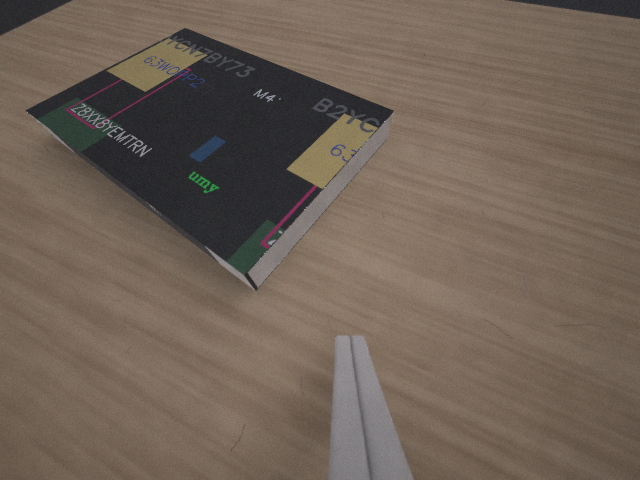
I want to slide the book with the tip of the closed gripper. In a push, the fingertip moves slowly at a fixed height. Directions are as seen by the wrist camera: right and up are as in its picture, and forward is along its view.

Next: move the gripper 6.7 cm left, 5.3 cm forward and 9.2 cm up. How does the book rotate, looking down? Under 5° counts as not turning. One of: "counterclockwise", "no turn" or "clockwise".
no turn

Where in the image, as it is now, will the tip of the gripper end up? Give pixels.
[237, 172]

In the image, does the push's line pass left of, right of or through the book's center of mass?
Through it
